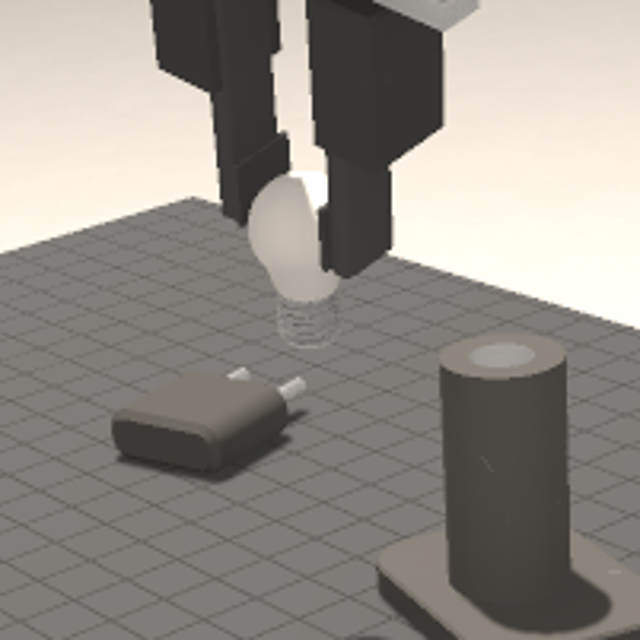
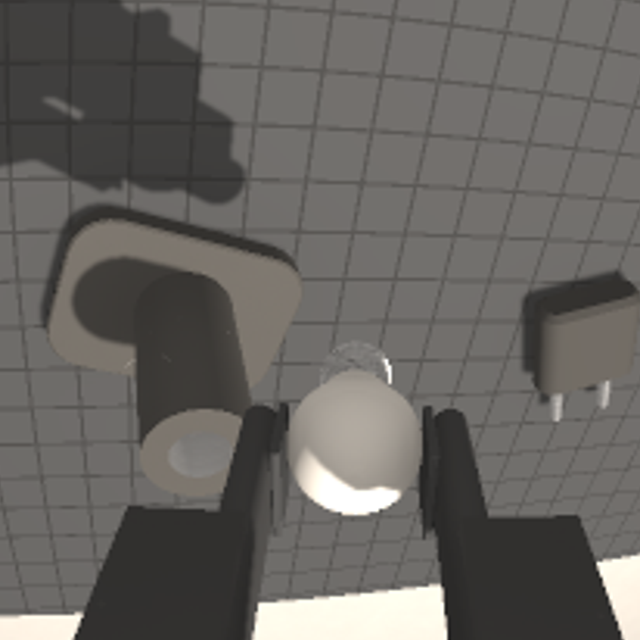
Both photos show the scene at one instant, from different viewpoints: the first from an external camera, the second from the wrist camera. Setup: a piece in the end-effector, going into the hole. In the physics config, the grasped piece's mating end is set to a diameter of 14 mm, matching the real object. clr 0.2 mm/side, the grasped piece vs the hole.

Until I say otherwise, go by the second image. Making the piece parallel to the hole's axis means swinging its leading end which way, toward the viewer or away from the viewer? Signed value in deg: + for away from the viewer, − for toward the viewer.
-17
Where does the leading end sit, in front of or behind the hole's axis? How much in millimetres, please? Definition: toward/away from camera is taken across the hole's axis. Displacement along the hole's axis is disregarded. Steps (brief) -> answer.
The second image: leading end at [356, 371], hole at [200, 455]
The first image: leading end at [309, 330], hole at [501, 355]
Let g be the gap along the axis, d the offset away from the second image's camera, and s the offset to the right in the second image
s ≈ 36.2 mm
In the second image it looks -12.4 mm out along the axis: 0.72 g + 0.69 d - 0.1 s = -12.4
In the first image it looks 7.3 mm out along the axis: 0.94 g + 0.3 d + 0.19 s = 7.3
Solving: g = 6.8 mm, d = -19.8 mm
So: 19.8 mm in front
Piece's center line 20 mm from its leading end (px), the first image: [305, 259]
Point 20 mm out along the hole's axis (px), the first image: [499, 268]
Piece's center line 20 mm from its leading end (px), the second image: [355, 419]
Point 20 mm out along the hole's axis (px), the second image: [210, 524]
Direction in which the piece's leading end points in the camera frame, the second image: [0.01, -0.42, 0.91]
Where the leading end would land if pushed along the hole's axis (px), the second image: [348, 349]
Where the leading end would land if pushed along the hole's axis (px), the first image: [311, 360]
